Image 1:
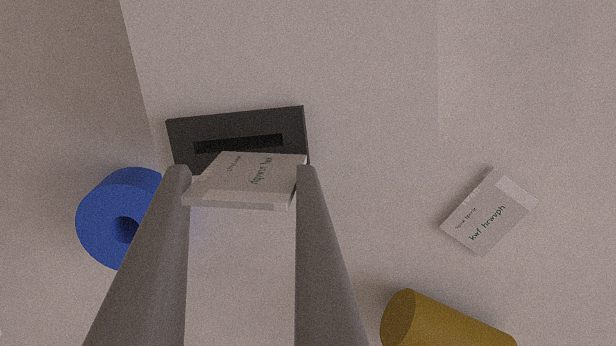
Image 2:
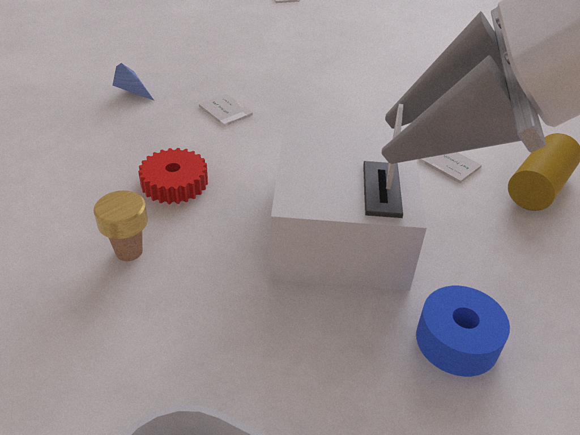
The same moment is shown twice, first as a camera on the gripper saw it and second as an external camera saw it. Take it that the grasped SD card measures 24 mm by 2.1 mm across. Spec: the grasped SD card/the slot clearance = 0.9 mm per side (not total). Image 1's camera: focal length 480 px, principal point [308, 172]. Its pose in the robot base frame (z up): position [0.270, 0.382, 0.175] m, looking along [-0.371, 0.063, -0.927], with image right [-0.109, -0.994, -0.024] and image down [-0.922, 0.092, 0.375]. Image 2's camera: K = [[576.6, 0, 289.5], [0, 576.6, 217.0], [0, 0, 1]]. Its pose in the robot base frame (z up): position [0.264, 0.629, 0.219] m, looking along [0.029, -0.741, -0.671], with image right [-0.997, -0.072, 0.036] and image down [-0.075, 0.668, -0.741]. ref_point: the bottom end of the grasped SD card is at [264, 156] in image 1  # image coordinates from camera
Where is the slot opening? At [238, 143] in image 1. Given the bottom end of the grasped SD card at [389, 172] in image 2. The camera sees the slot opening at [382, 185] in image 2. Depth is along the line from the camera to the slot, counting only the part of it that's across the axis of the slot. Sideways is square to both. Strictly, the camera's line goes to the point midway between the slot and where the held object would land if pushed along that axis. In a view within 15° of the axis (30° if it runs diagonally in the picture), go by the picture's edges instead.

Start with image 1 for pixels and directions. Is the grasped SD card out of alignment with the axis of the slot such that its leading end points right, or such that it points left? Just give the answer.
right
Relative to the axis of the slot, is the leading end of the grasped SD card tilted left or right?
right
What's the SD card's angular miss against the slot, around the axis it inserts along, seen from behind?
6 degrees clockwise
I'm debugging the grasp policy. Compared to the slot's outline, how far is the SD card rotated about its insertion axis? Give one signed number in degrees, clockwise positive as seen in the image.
6°
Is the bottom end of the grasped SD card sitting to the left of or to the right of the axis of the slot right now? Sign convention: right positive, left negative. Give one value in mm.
+8.1
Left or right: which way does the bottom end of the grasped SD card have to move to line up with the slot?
left
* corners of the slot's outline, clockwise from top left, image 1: [192, 141], [282, 133], [283, 145], [195, 154]
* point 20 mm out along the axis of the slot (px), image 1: [225, 169]
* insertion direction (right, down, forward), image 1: [0.02, -0.38, 0.93]
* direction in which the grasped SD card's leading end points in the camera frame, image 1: [0.13, -0.36, 0.92]
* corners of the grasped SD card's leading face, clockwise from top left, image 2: [389, 155], [393, 156], [390, 189], [385, 189]
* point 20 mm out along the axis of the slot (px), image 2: [388, 151]
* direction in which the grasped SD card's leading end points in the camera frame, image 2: [-0.01, 0.67, 0.74]
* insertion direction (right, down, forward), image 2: [-0.04, 0.74, 0.67]
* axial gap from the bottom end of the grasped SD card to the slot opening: 2.9 mm
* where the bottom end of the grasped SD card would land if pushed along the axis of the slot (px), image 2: [389, 176]
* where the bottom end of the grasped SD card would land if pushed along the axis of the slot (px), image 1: [265, 152]
